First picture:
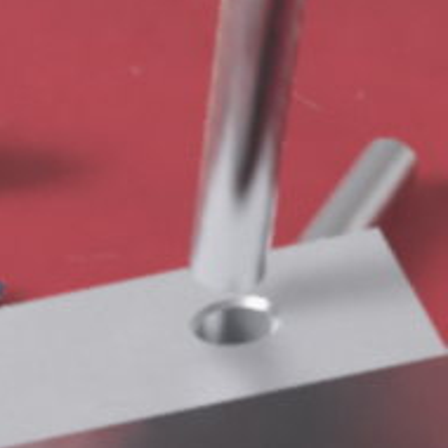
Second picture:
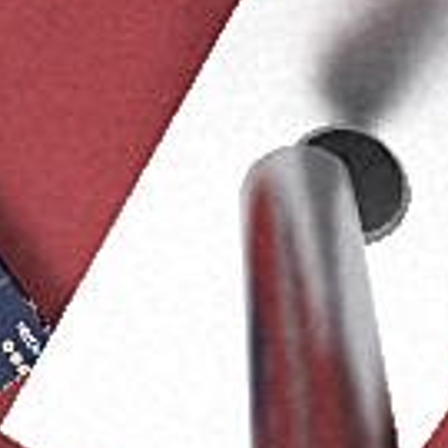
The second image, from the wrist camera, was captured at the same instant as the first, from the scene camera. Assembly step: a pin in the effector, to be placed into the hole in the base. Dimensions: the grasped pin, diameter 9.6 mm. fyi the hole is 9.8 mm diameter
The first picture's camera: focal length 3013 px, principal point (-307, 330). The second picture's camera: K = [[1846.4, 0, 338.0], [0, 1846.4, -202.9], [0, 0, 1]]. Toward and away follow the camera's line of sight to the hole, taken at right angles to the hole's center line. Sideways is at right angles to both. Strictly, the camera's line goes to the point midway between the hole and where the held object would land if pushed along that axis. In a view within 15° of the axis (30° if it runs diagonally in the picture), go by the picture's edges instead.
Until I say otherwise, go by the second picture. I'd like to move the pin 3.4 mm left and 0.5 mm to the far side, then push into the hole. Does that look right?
Not yet. That move goes the wrong way. Swing the pin's rear end 16° left and 9° to the far side, pivoting on its leading end. Shift the pin 3.4 mm right and 0.5 mm to the far side. Then push it straight in.
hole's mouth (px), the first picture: (235, 321)
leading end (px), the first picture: (227, 271)
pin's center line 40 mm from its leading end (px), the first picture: (260, 22)
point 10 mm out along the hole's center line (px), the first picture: (226, 252)
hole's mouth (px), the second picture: (345, 186)
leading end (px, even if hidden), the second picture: (296, 192)
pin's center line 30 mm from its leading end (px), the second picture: (319, 403)
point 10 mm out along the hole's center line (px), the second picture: (316, 245)
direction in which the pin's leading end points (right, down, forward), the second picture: [-0.07, -0.26, 0.96]
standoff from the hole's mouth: 5.4 mm
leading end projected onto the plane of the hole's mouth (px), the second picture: (312, 162)
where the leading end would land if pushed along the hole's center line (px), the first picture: (232, 307)
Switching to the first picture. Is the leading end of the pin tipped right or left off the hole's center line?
left
